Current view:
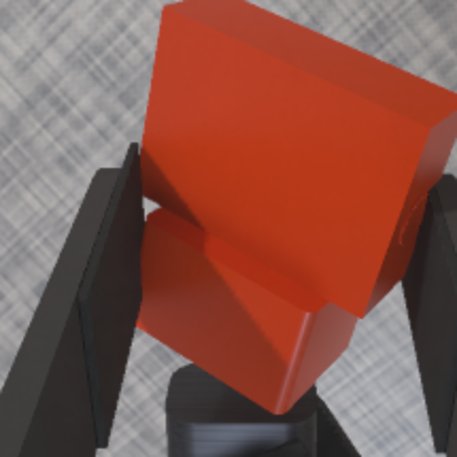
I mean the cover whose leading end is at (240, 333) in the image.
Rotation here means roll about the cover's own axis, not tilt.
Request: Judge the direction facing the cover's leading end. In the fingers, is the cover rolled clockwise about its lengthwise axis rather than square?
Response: No
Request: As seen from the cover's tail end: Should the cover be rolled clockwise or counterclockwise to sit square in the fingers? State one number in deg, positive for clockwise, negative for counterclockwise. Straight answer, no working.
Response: -32
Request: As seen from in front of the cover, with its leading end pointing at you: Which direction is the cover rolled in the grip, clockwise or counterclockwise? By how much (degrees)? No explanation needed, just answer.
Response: Counterclockwise, 32°
